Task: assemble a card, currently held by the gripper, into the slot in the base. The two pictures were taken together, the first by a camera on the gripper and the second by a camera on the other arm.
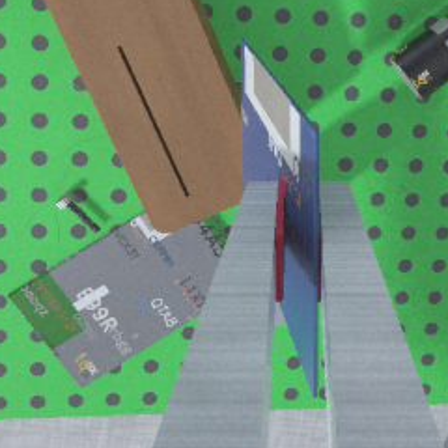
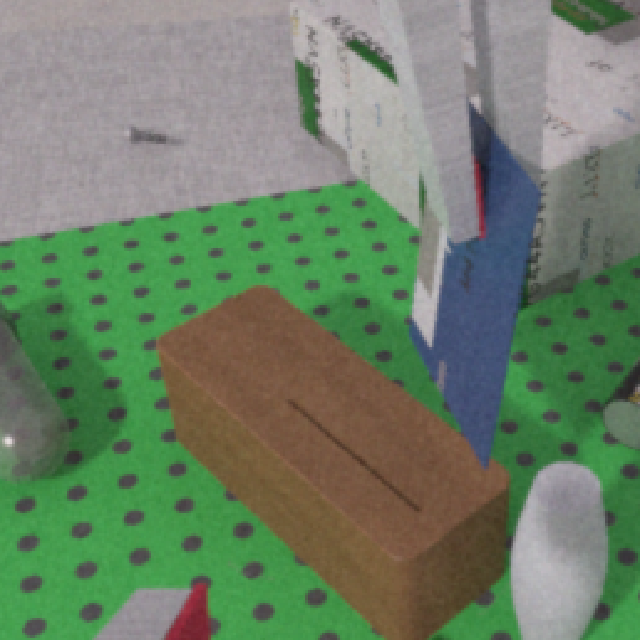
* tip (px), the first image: [243, 122]
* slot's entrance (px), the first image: [154, 123]
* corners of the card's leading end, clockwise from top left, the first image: [240, 42], [243, 42], [246, 199], [243, 199]
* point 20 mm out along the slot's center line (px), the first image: [148, 144]
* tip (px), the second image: [445, 399]
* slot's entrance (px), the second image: [351, 452]
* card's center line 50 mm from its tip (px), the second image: [468, 253]
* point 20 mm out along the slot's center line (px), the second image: [347, 400]
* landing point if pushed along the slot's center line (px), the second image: [445, 420]
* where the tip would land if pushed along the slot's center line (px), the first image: [242, 115]

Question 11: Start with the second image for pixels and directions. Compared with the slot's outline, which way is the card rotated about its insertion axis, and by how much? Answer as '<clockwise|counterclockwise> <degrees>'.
clockwise 20.9

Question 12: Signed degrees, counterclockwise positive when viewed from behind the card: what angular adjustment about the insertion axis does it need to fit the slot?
+20.9

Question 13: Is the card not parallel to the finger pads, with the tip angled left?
yes

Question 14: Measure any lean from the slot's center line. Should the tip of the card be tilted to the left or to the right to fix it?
The tip should be tilted to the right.

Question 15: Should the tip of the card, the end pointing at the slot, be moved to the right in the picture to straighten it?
Yes

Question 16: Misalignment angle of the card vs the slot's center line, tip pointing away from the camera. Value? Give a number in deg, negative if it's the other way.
-1.1

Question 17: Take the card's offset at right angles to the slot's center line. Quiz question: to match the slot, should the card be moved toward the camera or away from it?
Toward it

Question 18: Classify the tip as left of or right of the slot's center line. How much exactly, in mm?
right, 25.9 mm

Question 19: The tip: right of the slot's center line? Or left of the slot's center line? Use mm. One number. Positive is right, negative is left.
25.9
